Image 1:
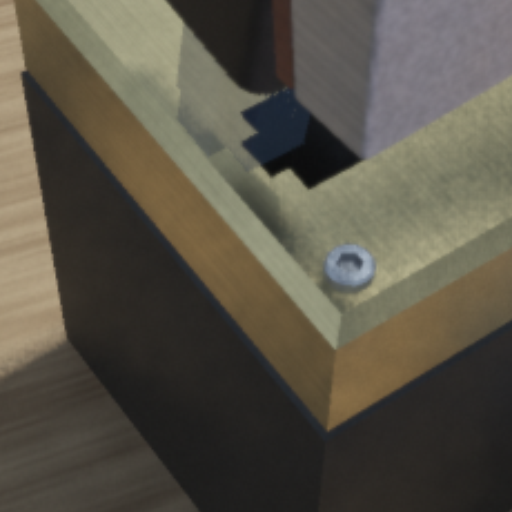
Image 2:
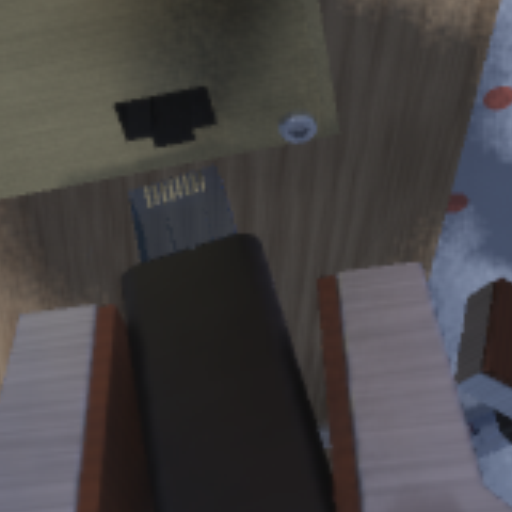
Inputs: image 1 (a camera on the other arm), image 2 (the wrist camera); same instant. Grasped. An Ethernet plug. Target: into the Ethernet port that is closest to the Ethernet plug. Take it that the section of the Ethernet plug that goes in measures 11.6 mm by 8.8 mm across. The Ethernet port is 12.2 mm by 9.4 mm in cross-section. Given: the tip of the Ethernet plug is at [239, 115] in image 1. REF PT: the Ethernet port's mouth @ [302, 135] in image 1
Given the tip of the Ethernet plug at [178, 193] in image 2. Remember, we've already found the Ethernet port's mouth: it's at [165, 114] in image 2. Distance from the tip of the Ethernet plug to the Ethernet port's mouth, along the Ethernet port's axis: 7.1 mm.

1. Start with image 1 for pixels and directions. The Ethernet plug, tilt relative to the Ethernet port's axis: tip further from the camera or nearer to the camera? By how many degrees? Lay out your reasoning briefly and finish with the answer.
If it were straight, the Ethernet plug would be seen about 42° from end-on
It's seen about 38° from end-on
Its rear end leans 42 - 38 = 4° nearer to the camera, so its tip points further from the camera
So: 4 deg further
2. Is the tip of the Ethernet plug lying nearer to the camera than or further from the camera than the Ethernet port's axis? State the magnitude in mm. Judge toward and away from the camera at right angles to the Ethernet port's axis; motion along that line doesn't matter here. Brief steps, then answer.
Image 1: tip at [239, 115], Ethernet port at [302, 135]
Image 2: tip at [178, 193], Ethernet port at [165, 114]
Let g be the gap along the axis, d the offset away from image 1's camera, and s the offset to the right in image 1
s ≈ -6.2 mm
In image 1 it looks 1.5 mm out along the axis: 0.67 g + 0.75 d + 0.02 s = 1.5
In image 2 it looks 10.3 mm out along the axis: 0.7 g - 0.31 d - 0.65 s = 10.3
Solving: g = 7.1 mm, d = -4.2 mm
So: 4.2 mm nearer
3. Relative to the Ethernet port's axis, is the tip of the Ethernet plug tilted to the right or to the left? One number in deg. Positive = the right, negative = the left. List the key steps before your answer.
Tip at [239, 115]
10 mm back along its center line: [251, 46]
If it were straight, that would be at [239, 39]
The difference has a component of 12.2 px to the right
At about 11.19 px/mm, that's 12.2 / 11.19 = 1.1 mm
Its rear end leans asin(1.1 / 10) = 6° that way, so its tip points to the left
So: -6
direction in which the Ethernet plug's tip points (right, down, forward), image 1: [-0.18, 0.42, 0.89]
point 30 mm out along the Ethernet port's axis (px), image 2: [175, 310]
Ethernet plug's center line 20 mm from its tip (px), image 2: [206, 317]
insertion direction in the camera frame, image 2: [-0.09, -0.65, 0.76]
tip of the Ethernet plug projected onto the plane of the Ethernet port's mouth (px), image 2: [176, 153]
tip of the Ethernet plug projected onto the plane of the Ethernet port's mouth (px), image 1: [239, 165]
